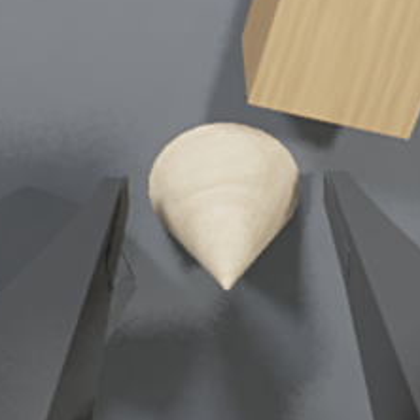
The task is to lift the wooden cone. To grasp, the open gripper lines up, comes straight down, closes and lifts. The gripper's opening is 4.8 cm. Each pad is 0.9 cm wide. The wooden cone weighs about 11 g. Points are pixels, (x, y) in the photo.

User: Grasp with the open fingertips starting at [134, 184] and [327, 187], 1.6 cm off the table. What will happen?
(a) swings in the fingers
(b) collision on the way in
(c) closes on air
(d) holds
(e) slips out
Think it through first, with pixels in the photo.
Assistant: Way in: clear.
The fingers overlap it by 0.7 cm from their tips.
They meet a corner or a slope.
That's too steep for friction to hold.
Answer: e
